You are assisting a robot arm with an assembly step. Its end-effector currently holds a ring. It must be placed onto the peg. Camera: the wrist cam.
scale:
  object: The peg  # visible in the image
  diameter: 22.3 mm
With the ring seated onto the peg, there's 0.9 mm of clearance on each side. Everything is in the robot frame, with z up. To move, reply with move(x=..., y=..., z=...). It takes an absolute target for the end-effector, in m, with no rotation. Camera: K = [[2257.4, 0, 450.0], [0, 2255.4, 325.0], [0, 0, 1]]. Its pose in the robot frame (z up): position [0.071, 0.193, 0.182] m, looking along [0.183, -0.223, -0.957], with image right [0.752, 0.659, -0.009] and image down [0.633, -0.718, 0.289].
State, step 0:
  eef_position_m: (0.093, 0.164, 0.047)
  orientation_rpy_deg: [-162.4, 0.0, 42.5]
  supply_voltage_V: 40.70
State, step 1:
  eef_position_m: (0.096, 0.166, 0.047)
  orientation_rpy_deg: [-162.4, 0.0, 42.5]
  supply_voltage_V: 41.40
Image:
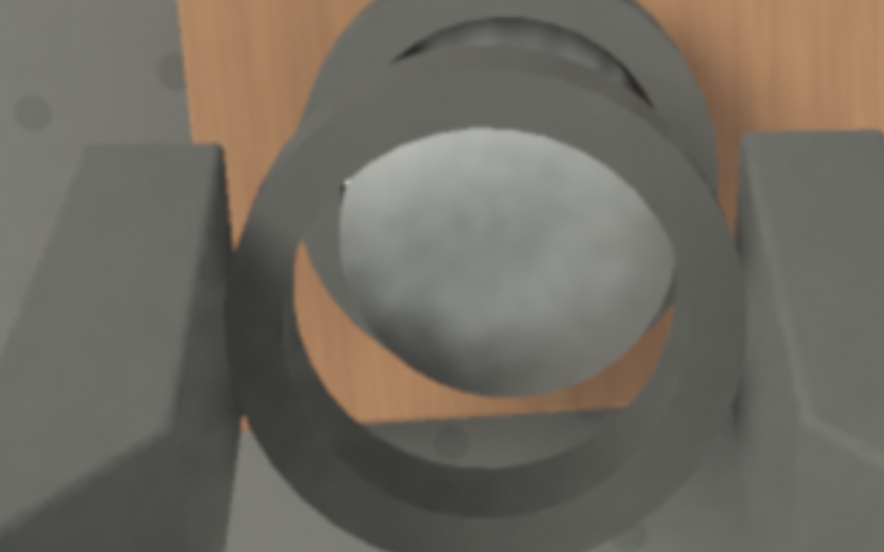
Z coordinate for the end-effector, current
0.047
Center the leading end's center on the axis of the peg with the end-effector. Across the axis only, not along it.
move(x=0.096, y=0.168, z=0.047)
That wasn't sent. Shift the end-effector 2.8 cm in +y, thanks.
move(x=0.096, y=0.194, z=0.047)
